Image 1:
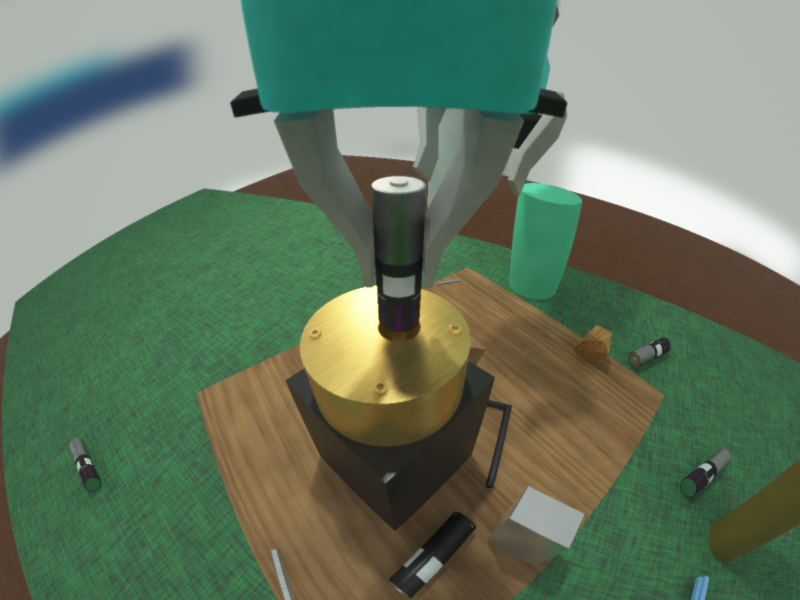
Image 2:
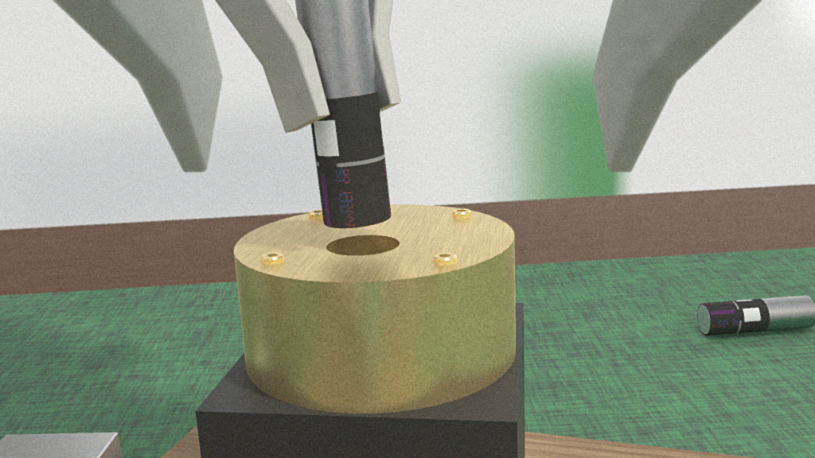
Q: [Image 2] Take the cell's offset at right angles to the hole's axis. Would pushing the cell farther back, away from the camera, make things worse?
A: Yes
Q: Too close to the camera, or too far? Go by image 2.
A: Too far.
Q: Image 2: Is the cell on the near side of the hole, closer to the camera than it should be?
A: No
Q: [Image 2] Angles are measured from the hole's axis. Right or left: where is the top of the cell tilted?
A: left
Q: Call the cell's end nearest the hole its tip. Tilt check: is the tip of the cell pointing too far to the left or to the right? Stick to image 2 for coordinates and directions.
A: right
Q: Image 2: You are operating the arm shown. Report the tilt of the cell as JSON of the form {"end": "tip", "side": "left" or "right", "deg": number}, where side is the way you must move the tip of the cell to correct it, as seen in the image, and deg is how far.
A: {"end": "tip", "side": "left", "deg": 3}
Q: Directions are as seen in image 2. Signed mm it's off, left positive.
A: 1 mm
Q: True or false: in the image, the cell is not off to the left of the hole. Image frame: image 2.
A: False
